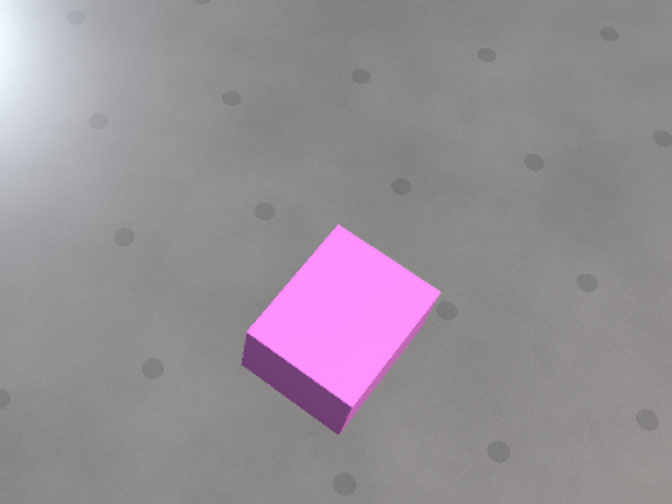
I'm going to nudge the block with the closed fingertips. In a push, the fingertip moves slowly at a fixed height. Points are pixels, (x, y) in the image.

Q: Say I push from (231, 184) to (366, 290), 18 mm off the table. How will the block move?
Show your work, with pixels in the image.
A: In the image, it goes mostly right.
The center of mass is at (338, 329). Projected to the push's height, it's at (341, 321).
The push's line passes above the center of mass.
Pushing right, above the center of mass, turns it clockwise.
Answer: It slides, and turns clockwise by about 30° (seen from above).
